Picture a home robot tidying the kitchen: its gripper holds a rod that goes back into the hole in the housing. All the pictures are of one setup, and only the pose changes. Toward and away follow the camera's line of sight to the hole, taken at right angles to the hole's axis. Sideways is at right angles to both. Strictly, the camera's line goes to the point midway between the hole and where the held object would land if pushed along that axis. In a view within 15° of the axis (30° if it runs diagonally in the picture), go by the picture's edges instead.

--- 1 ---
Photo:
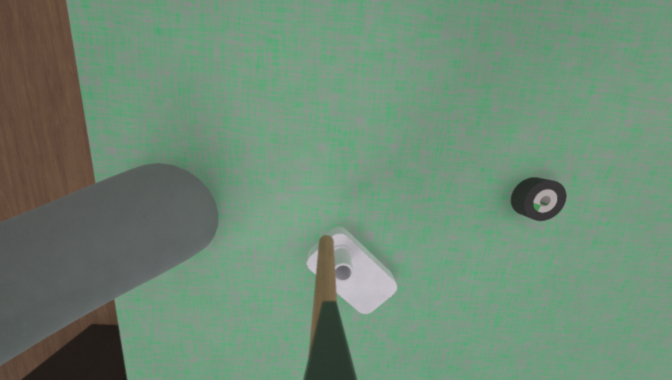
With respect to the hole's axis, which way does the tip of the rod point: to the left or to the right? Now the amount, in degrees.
0°
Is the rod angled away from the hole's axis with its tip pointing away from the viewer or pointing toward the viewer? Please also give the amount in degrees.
0°
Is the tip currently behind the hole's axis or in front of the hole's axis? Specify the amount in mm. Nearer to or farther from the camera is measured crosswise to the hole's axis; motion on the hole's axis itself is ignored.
in front, 30.7 mm
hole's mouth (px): (342, 272)

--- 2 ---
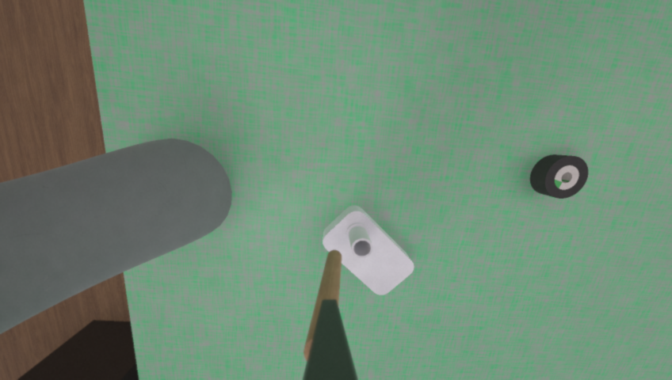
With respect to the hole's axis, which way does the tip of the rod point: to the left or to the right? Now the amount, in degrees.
right, 3°
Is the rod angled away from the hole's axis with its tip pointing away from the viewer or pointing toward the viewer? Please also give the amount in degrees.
away, 10°
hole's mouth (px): (362, 248)

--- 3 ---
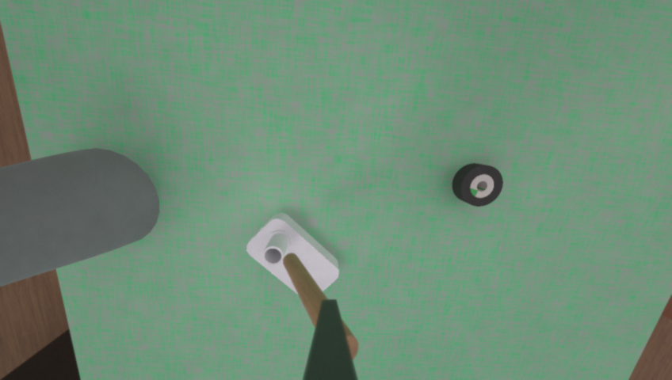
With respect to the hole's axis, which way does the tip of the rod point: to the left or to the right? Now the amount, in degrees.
left, 17°
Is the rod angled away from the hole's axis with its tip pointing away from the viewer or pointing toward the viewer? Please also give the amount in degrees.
away, 16°
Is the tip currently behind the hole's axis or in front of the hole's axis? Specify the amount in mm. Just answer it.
in front, 13.8 mm
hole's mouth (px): (273, 256)

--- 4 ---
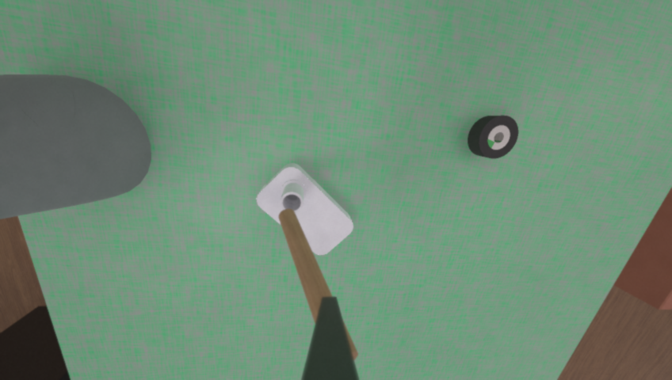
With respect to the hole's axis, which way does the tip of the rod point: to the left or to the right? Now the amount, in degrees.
left, 20°
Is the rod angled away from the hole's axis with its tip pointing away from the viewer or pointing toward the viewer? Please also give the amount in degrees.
toward, 11°
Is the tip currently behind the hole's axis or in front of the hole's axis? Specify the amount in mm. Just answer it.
behind, 0.8 mm
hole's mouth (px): (291, 202)

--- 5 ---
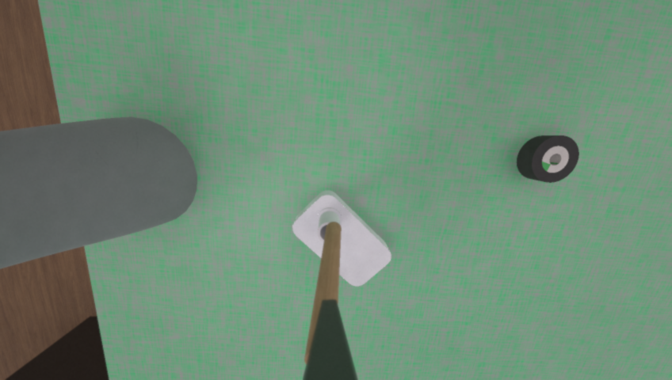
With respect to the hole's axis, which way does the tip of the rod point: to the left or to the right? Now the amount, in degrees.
right, 4°
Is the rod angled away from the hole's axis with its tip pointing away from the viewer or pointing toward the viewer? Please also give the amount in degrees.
toward, 8°
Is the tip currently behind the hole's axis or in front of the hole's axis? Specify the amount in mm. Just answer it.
in front, 4.2 mm
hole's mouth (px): (329, 233)

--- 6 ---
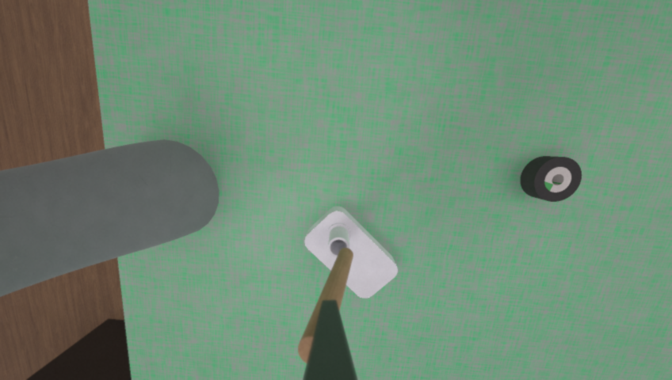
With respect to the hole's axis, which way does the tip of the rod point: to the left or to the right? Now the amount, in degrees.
right, 9°
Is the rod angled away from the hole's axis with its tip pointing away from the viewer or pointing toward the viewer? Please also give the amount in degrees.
away, 6°
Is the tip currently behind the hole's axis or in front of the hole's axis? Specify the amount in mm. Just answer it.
behind, 0.1 mm
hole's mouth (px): (338, 247)

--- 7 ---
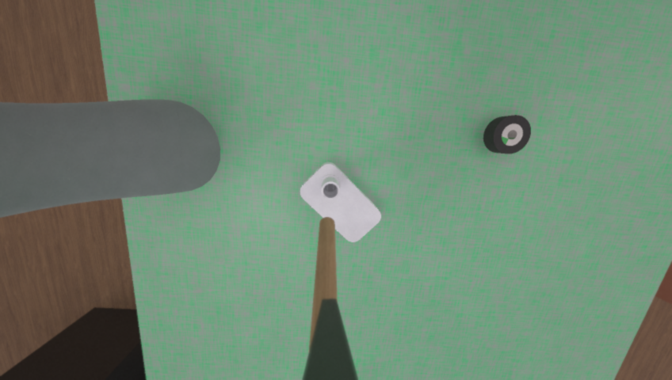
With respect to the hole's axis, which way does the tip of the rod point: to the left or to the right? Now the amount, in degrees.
right, 1°
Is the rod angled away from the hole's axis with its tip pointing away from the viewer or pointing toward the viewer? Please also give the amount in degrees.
toward, 11°
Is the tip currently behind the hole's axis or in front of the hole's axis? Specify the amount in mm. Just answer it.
behind, 10.9 mm
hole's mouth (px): (330, 190)

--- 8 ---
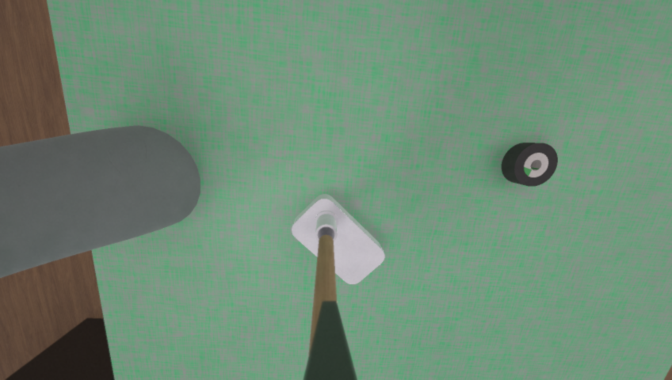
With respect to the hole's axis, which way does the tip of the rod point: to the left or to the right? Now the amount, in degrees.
0°
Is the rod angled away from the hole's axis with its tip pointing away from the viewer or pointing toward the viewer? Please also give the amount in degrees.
0°
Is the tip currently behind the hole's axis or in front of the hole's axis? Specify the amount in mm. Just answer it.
0.0 mm
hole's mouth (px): (326, 234)
